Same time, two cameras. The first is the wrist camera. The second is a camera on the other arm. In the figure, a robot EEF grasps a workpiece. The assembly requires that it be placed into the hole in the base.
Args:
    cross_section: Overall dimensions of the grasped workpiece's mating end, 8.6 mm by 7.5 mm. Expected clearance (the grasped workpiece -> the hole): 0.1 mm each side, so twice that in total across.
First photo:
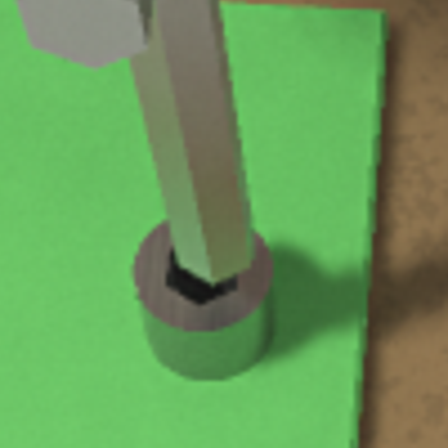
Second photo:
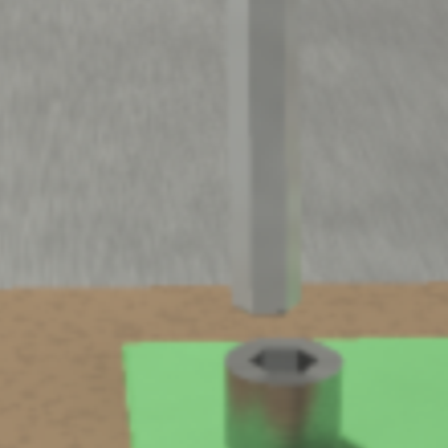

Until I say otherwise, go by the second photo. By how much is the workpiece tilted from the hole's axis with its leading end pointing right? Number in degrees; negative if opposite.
1
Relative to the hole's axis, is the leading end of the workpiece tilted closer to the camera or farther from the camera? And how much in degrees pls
Closer, 2°
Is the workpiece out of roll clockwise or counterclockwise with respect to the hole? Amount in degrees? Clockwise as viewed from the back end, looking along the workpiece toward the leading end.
Counterclockwise, 1°
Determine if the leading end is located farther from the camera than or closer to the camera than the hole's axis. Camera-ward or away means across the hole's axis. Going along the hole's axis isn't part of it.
Closer
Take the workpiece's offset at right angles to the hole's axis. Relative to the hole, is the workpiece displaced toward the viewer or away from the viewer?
Toward the viewer
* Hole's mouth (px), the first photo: (202, 269)
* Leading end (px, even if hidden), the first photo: (217, 249)
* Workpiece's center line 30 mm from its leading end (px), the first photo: (180, 63)
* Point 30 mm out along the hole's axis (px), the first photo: (177, 93)
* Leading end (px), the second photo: (266, 306)
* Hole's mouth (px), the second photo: (283, 360)
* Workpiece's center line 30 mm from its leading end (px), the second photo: (263, 65)
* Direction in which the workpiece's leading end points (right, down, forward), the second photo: [-0.02, 0.89, 0.46]
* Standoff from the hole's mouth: 8.4 mm
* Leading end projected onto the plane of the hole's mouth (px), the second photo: (265, 368)
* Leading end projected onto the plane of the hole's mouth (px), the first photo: (222, 292)
